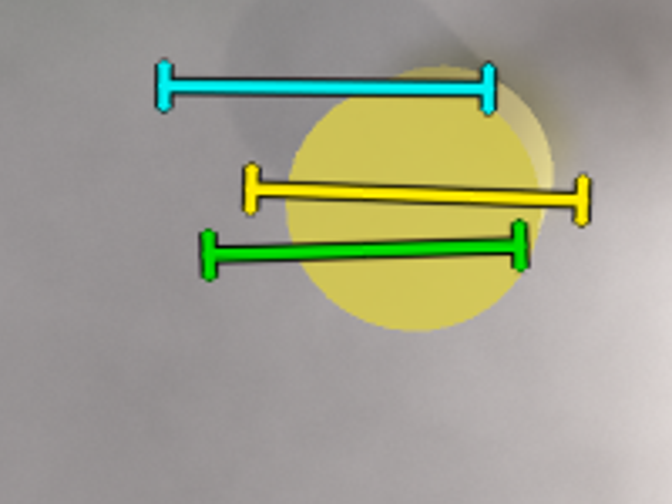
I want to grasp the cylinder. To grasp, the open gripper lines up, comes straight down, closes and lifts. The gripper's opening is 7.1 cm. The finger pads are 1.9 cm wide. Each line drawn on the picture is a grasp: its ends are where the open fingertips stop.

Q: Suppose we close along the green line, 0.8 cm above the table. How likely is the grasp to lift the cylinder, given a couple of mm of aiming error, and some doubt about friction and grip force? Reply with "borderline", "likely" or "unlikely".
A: unlikely
